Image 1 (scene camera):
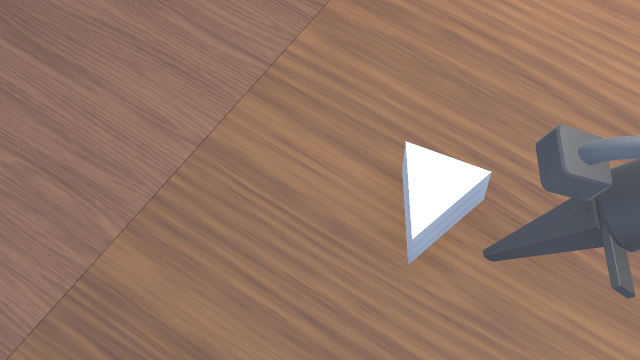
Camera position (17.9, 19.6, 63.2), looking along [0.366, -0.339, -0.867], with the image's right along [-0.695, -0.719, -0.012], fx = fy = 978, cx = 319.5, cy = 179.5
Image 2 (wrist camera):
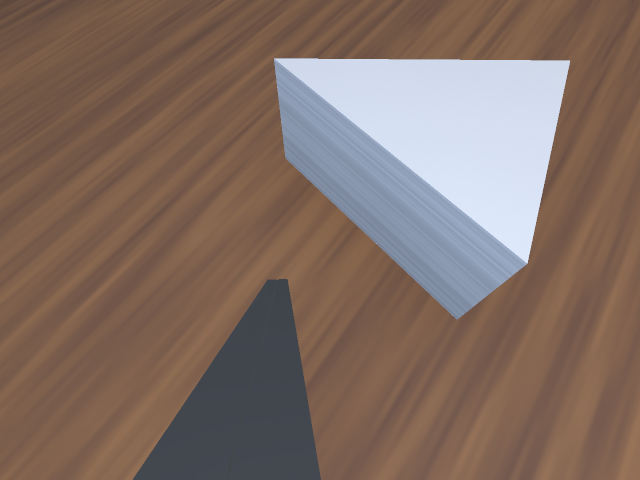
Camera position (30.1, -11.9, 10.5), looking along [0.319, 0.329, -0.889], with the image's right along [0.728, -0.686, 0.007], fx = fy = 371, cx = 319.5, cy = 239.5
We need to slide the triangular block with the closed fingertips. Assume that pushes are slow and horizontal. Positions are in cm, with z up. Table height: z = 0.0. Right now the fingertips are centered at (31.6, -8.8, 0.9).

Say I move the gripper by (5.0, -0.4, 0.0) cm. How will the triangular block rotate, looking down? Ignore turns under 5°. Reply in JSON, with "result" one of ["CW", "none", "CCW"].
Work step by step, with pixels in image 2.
The push goes from (279, 295) to (410, 199).
In image 2, it goes mostly right.
The center of mass is at (428, 166). Projected to the push's height, it's at (418, 188).
The push's line passes through the center of mass.
Pushing right, through the center of mass, slides it with almost no turn.
Answer: {"result": "none"}
